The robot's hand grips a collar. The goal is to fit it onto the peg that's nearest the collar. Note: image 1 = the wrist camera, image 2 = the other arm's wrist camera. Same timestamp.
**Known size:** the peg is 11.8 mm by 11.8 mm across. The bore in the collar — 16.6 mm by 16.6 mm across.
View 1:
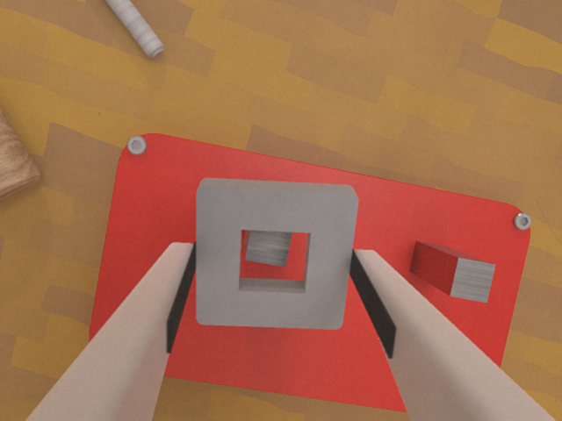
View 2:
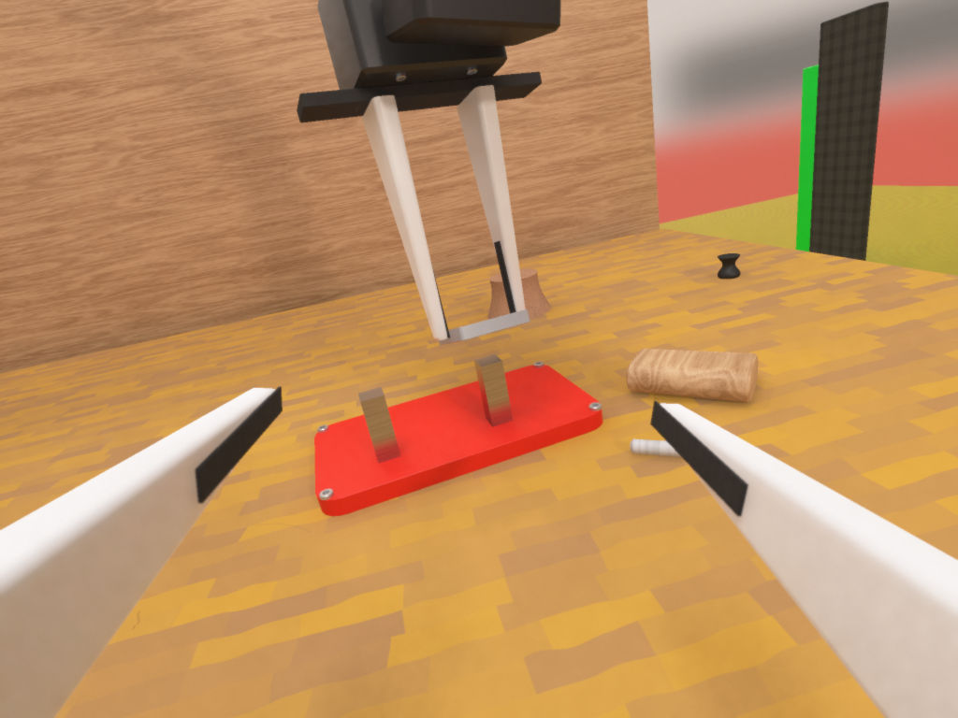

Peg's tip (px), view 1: (269, 243)
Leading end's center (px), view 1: (273, 250)
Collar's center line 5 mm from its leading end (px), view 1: (273, 259)
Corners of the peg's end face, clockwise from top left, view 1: (252, 219), (293, 227), (285, 267), (245, 259)
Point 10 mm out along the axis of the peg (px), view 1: (271, 249)
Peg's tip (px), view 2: (488, 360)
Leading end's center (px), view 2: (483, 334)
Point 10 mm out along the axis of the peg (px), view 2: (484, 342)
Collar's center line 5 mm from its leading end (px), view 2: (480, 324)
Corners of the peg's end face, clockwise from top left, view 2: (474, 360), (494, 354), (502, 360), (480, 366)
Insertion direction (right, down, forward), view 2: [0.18, 0.92, 0.35]
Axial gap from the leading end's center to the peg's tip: 14.8 mm
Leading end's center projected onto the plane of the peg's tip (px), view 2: (488, 360)
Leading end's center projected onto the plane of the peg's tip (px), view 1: (269, 241)
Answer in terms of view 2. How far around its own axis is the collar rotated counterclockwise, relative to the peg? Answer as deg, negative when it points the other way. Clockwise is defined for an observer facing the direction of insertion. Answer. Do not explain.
9
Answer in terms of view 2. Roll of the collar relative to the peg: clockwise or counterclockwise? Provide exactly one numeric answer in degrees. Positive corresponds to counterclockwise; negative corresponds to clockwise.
9
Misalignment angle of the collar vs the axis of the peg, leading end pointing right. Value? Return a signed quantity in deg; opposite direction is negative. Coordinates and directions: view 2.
4
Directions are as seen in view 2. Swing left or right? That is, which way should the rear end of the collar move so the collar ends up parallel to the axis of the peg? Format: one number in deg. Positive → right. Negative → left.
4
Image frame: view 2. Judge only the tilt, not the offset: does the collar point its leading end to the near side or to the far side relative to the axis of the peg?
Near side
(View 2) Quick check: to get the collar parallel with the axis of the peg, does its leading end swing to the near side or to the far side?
Far side
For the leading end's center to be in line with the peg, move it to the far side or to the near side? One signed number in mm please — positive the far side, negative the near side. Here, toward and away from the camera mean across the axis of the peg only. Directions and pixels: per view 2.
0.4
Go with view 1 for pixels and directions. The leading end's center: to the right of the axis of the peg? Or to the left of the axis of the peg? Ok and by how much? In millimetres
Right, 0.1 mm
